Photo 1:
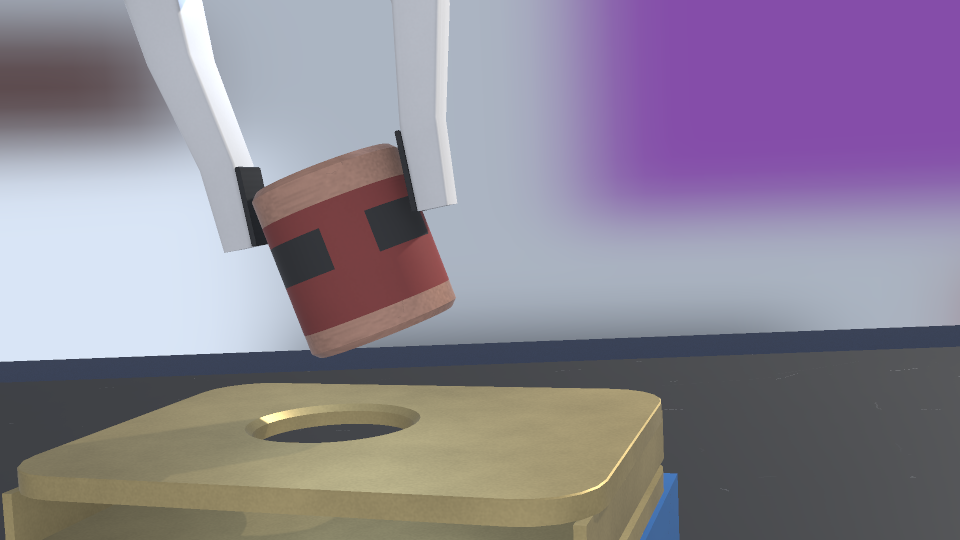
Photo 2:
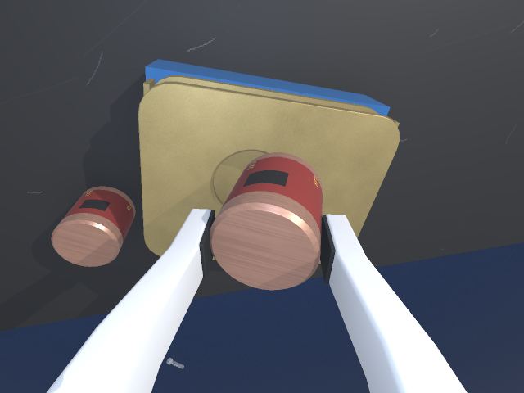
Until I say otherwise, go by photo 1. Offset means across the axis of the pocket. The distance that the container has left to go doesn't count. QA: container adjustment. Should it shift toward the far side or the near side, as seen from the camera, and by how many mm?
Near side, 7.2 mm

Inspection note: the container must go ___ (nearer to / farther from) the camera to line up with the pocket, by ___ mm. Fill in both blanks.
Nearer to, 7.2 mm

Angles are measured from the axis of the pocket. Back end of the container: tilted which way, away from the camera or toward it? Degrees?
Away from the camera, 5°

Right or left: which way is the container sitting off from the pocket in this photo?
right

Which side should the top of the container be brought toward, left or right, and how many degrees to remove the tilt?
Right, 18°

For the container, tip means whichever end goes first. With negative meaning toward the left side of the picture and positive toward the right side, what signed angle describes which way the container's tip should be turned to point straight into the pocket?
-18°

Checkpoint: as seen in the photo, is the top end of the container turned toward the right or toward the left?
left
